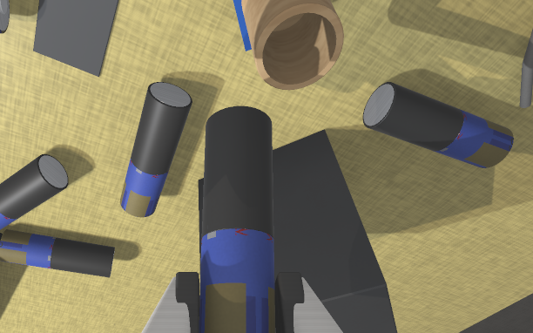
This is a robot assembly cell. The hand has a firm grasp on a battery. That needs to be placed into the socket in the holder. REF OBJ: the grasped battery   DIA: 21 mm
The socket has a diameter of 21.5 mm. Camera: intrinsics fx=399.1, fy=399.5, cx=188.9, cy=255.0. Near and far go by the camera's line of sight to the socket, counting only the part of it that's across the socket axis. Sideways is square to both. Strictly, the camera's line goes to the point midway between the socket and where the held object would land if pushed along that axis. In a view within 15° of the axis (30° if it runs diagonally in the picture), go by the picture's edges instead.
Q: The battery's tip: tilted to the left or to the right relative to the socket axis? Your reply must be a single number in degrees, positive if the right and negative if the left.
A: 11
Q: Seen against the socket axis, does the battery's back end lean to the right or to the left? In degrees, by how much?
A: Left, 11°
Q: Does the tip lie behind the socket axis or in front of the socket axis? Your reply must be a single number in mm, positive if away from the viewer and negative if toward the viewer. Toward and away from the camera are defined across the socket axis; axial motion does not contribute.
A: 10.9
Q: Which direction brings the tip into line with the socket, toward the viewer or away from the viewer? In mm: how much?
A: Toward, 10.9 mm
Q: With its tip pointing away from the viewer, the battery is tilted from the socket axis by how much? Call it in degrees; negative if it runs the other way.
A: -15
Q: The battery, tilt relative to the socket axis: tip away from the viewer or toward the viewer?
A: Toward
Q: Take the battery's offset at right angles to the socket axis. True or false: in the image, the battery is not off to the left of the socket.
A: False
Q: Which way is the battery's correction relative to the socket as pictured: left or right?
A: Right
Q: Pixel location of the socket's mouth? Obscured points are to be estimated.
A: (298, 51)
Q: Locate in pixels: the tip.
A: (238, 125)
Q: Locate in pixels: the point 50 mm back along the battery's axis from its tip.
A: (237, 278)
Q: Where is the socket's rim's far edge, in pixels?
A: (303, 82)
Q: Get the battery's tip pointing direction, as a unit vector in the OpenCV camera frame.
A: [0.04, -0.96, 0.27]
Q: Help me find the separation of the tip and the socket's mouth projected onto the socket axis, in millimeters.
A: 9.9 mm
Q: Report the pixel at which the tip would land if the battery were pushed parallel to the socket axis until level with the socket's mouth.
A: (235, 106)
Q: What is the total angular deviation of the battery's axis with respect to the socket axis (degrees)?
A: 19°
